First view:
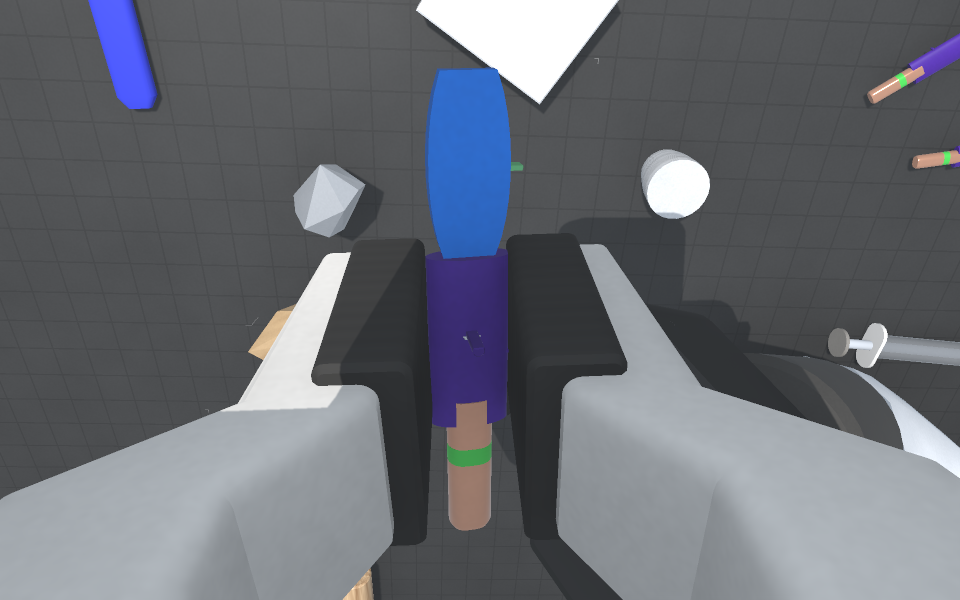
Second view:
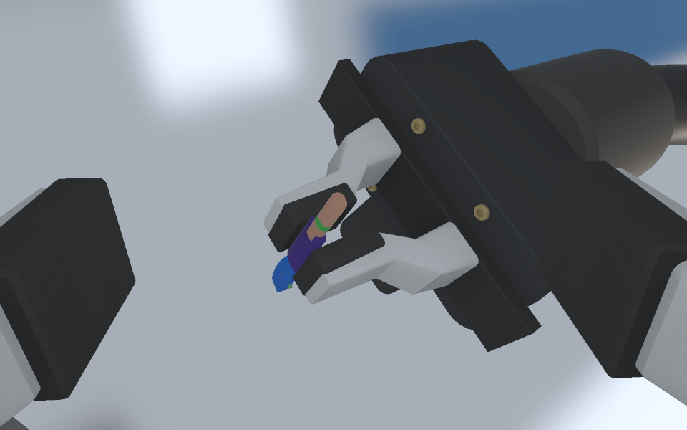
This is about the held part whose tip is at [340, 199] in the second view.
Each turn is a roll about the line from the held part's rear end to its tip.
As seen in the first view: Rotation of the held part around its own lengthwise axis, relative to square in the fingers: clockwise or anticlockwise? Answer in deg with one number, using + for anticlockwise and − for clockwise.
10
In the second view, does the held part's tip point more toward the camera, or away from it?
Toward
